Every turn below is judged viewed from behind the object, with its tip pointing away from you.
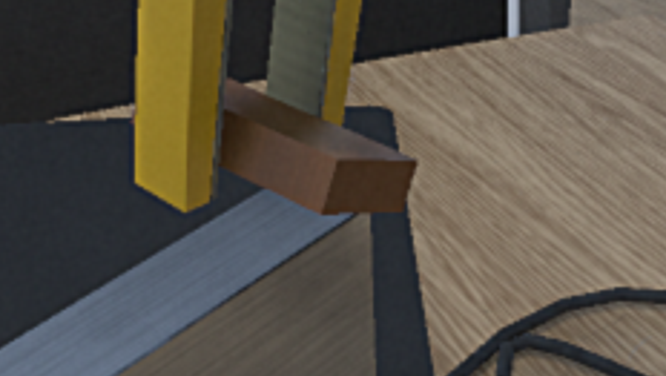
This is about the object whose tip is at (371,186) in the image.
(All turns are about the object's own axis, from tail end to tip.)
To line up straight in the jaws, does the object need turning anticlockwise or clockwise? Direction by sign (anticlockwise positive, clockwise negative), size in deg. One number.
-18

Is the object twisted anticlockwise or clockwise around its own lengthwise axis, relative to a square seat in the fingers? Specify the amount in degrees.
Anticlockwise, 18°
